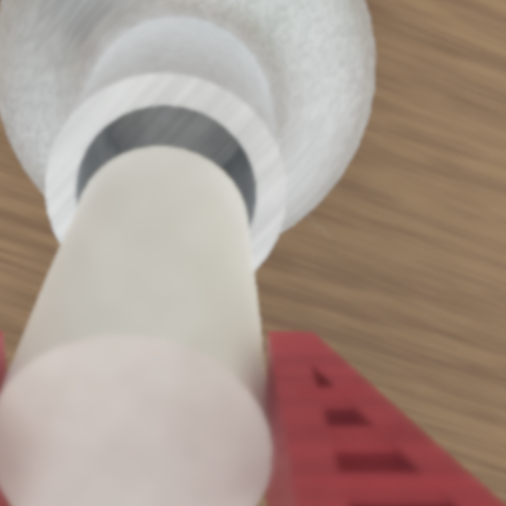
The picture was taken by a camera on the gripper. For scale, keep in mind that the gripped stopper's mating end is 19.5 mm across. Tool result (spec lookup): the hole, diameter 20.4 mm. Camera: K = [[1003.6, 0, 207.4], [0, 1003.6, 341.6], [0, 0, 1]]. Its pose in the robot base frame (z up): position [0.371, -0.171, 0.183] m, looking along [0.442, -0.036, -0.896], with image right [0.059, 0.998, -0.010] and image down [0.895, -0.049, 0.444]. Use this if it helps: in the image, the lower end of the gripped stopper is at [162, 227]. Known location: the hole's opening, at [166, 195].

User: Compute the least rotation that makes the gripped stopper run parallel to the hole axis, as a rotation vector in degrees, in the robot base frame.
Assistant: [-1, -6, 0]
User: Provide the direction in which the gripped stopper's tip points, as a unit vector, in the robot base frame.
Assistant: [-0.10, 0.02, -1.00]
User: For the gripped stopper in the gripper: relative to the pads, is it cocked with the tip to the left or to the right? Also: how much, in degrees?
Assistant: 1 degree right
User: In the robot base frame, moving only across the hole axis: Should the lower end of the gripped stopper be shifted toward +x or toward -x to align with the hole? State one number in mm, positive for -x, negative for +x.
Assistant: 1
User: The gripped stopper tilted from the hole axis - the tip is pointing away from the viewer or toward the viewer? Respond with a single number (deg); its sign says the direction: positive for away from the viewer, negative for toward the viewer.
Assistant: -6
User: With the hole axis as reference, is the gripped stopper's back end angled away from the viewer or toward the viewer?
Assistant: away
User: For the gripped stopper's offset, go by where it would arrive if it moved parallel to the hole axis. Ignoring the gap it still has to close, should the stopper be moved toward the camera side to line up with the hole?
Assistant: Yes
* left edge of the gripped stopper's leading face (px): [77, 214]
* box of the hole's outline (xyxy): [75, 105, 256, 279]
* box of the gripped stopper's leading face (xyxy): [77, 147, 246, 301]
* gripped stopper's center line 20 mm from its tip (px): [148, 325]
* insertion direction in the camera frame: [0.01, -0.44, 0.90]
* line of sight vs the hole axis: 18 degrees
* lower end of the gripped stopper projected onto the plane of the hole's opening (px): [166, 202]
